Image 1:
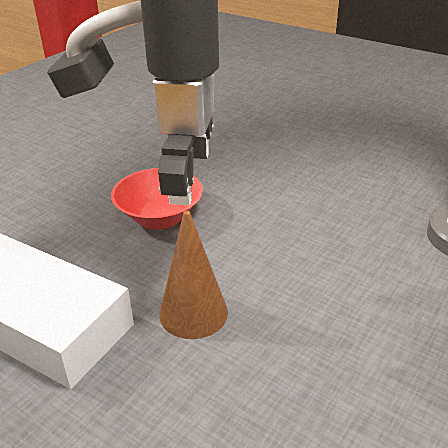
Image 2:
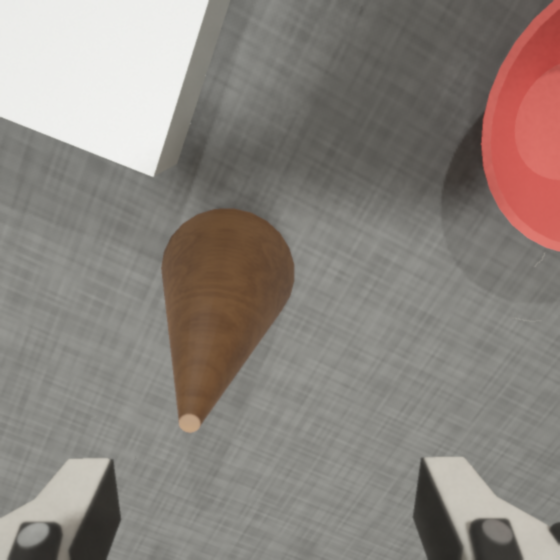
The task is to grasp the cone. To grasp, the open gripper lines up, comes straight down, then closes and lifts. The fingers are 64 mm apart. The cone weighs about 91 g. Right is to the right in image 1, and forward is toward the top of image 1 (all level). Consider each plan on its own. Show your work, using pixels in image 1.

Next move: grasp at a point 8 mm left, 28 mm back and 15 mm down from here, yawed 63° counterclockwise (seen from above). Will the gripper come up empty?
Open fingertips: [151, 199] and [211, 224]
Their height above the table: 127 mm
Way in: clear.
Between the pads: nothing. They close 7 mm short of it.
Answer: Yes.

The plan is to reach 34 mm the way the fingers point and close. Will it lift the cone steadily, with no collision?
Open fingertips: [184, 231] and [199, 190]
Their height above the table: 108 mm
Way in: clear.
The fingers overlap it by 11 mm from their tips.
Width at the pads: 13 mm
Once gripped, the pads press on it about 15° from head-on.
Weight: about 91 g
Center of mass: [192, 288], 0 mm horizontally from the middle of where it's gripped
The pads can hold that.
Answer: Yes

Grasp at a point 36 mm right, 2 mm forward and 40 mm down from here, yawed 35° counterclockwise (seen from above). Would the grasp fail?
Open fingertips: [217, 196] and [249, 233]
Their height above the table: 102 mm
Way in: clear.
Between the pads: nothing. They close 30 mm to the side of it.
Answer: Yes.
